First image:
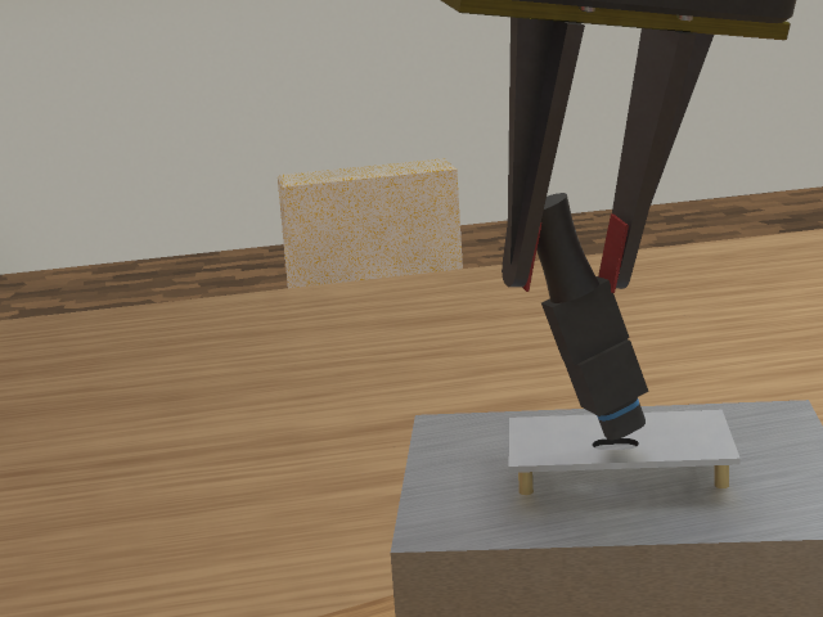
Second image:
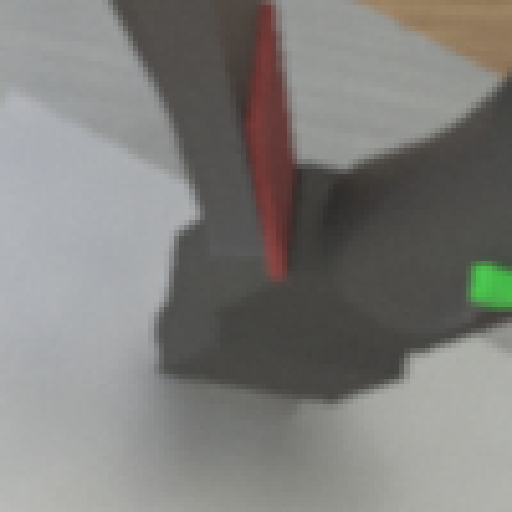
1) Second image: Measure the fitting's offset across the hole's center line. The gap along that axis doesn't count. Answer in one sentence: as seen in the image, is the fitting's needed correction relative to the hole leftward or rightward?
Its needed correction is rightward.
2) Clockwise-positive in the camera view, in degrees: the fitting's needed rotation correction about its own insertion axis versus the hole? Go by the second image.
23°
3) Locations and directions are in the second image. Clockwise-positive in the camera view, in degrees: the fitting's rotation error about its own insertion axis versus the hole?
-23°
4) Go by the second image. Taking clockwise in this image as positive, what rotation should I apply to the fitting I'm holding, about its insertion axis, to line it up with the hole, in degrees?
+23°
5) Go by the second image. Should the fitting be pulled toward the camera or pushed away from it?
pulled
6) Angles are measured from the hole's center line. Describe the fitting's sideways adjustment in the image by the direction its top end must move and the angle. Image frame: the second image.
Left, 17°
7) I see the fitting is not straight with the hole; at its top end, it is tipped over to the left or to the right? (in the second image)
It is tipped to the right.
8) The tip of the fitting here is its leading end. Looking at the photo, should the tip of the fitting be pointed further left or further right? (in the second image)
It should be pointed further right.
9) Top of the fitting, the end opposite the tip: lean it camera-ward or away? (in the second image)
Away
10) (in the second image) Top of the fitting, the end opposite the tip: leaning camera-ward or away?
Camera-ward
